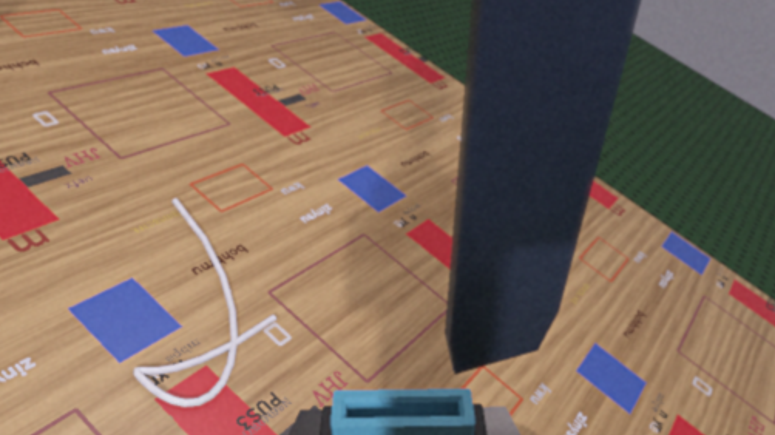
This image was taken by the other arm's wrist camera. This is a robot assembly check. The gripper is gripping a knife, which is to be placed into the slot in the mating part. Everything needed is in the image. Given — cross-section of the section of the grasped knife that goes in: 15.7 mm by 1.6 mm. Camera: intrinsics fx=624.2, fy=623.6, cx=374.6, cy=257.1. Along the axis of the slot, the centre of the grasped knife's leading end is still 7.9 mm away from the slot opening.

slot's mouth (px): [402, 407]
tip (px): [495, 360]
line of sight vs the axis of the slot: 37°
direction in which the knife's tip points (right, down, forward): [0.02, 0.73, 0.68]
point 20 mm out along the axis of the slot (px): [399, 309]
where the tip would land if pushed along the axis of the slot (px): [491, 396]
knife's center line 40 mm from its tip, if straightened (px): [529, 90]

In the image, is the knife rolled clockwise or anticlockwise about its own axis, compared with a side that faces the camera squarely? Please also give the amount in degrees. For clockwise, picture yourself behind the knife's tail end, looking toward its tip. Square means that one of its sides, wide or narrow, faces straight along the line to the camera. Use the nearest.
anticlockwise, 34°

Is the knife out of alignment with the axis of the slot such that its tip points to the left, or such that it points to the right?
left

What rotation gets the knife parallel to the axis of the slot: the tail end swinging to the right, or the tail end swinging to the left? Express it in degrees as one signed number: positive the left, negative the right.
2

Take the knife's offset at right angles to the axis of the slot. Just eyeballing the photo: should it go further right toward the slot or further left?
It should go further left.

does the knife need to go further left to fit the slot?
yes

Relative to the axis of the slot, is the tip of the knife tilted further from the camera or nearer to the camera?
further

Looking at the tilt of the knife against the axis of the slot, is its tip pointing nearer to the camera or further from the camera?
further

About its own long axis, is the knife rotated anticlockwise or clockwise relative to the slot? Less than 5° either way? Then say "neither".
anticlockwise

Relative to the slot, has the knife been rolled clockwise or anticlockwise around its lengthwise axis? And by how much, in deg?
anticlockwise, 19°

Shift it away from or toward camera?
Toward

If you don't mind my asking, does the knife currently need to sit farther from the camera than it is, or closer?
closer
